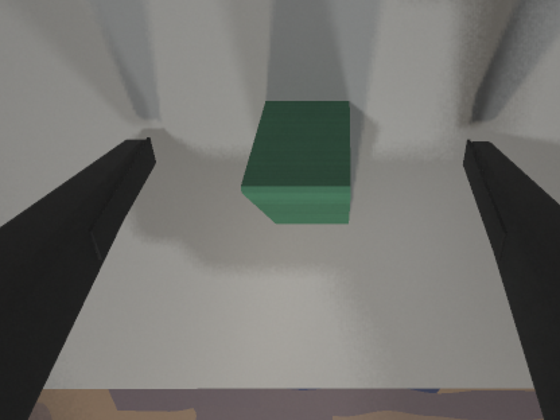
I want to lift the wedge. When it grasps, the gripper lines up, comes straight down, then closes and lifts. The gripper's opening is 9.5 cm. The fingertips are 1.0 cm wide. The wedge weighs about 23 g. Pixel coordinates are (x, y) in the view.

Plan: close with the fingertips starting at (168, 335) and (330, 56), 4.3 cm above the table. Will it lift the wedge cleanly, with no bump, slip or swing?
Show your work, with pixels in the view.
Way in: clear.
Between the pads: nothing. They close 0.6 cm short of it.
Answer: No.
